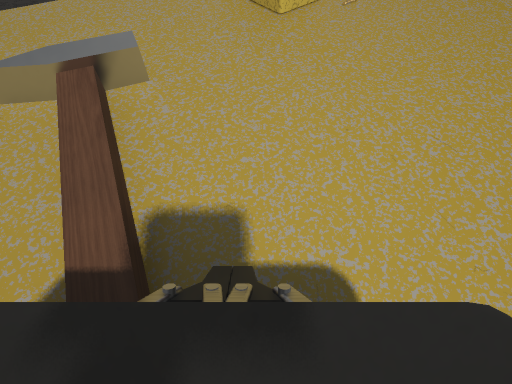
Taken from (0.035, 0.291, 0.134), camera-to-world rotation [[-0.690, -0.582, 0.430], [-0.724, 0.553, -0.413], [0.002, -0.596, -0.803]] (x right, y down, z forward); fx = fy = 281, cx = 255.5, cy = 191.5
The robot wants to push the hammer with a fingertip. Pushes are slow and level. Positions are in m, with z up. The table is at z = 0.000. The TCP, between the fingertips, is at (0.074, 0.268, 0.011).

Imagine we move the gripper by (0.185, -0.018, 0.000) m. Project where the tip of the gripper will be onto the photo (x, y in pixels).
(90, 85)

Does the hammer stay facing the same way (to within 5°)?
No
